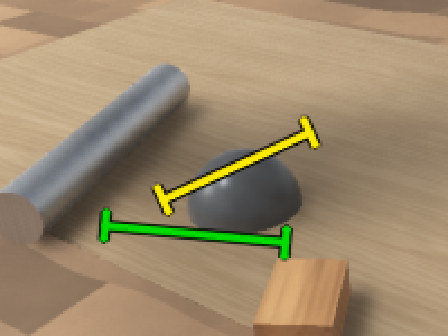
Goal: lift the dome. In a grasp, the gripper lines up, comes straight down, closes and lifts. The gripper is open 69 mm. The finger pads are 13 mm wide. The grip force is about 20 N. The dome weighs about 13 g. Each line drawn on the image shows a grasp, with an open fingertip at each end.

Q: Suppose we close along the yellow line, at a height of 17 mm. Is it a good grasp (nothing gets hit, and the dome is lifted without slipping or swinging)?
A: No
